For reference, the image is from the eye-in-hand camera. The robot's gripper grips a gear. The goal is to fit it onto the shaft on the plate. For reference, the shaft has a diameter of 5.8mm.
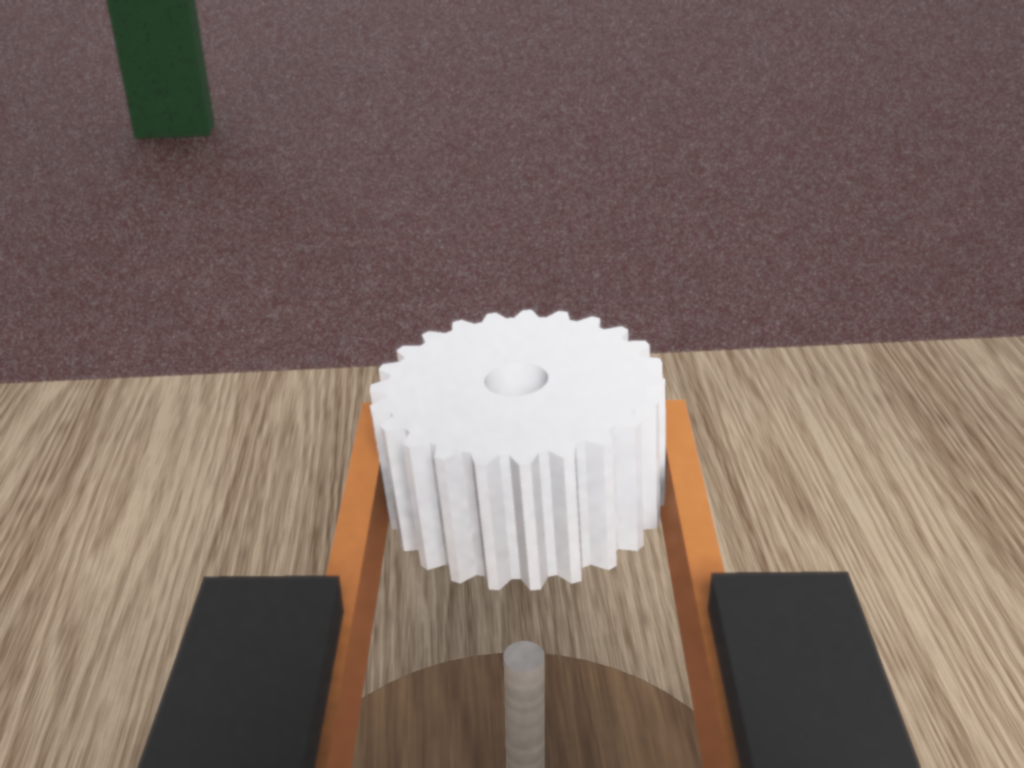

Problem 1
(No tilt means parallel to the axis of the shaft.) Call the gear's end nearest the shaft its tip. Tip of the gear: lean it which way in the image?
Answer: Left
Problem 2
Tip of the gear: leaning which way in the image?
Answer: Right
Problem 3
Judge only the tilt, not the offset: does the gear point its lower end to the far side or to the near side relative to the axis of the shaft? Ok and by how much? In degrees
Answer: near side, 0.9 degrees
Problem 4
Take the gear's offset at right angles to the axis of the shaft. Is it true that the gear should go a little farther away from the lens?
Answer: No
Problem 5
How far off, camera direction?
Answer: 3.1 mm too far from the camera.
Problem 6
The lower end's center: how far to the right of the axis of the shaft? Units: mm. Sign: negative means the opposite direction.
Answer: 0.5
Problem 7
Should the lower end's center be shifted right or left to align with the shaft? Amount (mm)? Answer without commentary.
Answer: left, 0.5 mm
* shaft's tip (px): (524, 656)
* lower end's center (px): (526, 496)
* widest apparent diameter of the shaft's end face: 41 px
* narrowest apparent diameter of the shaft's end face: 30 px
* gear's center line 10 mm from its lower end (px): (520, 433)
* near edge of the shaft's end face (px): (524, 671)
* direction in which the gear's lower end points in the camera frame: [0.08, 0.85, 0.52]
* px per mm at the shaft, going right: 7.1
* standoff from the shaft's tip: 25.7 mm
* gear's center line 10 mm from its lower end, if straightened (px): (525, 433)
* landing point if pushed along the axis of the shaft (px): (527, 639)
